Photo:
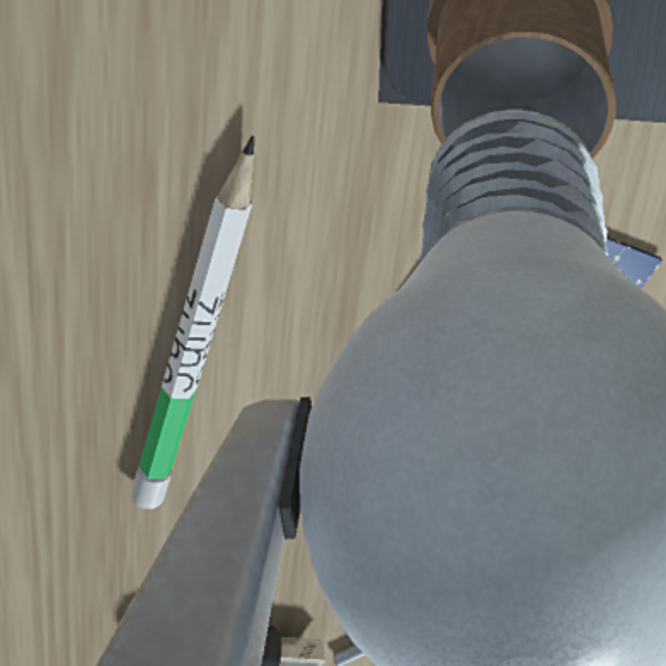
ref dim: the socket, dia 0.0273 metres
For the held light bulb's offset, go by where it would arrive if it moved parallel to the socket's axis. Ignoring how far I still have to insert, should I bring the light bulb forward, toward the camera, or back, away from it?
I should bring it forward.

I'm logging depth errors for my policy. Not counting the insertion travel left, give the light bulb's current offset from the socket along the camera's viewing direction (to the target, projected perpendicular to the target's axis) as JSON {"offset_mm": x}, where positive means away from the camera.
{"offset_mm": 3}

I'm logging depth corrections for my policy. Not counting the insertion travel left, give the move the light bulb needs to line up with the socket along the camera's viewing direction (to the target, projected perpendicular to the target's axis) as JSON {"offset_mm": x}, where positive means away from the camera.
{"offset_mm": -3}

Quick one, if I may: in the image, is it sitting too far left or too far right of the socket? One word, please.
left

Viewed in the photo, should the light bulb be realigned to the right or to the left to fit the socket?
Right
